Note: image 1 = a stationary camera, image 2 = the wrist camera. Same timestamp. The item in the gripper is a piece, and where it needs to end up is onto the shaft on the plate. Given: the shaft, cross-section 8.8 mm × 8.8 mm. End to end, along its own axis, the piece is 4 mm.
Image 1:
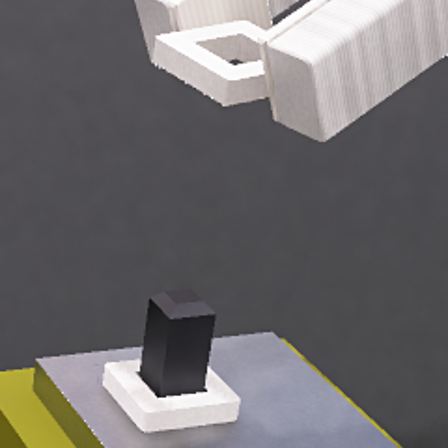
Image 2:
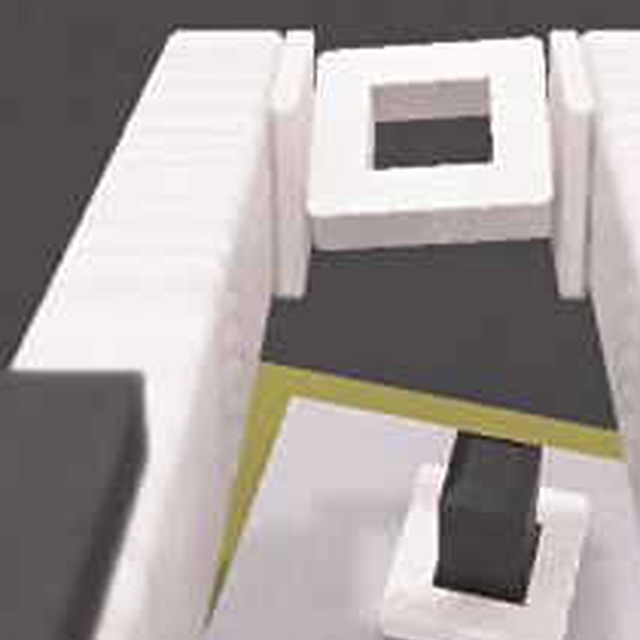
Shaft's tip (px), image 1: [183, 296]
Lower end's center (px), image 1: [232, 75]
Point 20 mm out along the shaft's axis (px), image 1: [199, 188]
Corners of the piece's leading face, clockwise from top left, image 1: [149, 62], [239, 45], [317, 88], [224, 107]
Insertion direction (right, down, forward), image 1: [-0.03, 0.85, 0.53]
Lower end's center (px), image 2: [434, 160]
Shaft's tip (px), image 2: [491, 463]
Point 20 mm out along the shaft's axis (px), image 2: [497, 338]
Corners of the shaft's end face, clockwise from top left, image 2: [471, 437], [522, 447], [511, 490], [460, 480]
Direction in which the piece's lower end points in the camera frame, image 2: [0.09, 0.72, 0.69]
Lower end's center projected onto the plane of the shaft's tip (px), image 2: [434, 449]
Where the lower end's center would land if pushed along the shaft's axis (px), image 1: [197, 310]
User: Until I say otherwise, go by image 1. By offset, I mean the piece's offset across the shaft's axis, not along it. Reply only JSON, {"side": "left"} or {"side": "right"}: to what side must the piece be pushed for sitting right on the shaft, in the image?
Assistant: {"side": "left"}
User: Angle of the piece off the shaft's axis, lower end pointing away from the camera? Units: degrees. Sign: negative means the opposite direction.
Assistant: 5
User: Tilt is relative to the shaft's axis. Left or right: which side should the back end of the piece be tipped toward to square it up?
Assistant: Left
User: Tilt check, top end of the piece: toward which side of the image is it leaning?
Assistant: Right
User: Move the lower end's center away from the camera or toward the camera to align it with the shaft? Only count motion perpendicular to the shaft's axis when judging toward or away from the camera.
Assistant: Away
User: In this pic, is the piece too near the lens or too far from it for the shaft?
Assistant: Too near
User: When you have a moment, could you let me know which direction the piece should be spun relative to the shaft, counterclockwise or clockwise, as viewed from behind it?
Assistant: Clockwise
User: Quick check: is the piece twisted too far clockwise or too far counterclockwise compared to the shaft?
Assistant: counterclockwise
